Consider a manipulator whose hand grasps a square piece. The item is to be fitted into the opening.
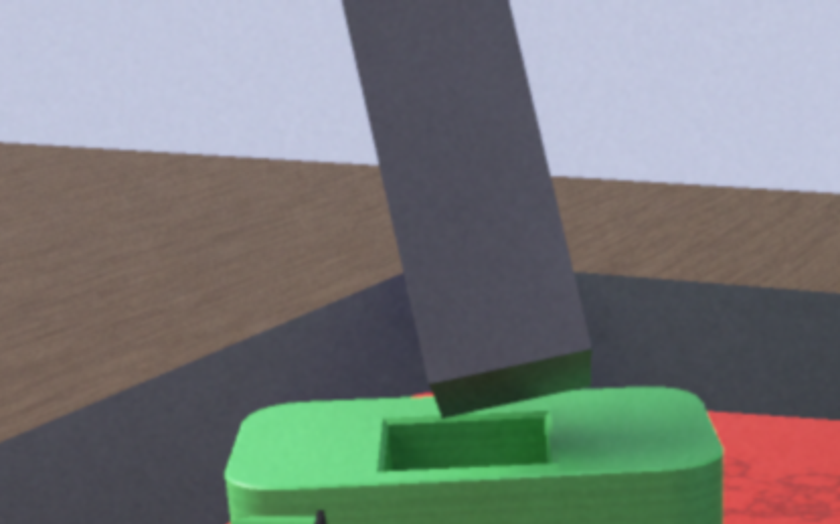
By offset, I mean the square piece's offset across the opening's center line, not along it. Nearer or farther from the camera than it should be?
nearer
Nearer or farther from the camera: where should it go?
farther
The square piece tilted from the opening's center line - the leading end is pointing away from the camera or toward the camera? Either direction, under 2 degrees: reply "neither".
Toward
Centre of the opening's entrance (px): (467, 439)
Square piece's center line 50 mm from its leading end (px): (451, 117)
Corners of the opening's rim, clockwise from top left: (387, 419), (544, 412), (553, 461), (382, 470)
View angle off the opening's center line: 72 degrees
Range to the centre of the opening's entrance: 32.7 cm
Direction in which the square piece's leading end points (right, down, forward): [0.23, 0.97, -0.08]
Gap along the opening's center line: 12.0 mm
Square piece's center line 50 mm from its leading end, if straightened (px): (498, 91)
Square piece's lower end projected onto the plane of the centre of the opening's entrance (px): (517, 449)
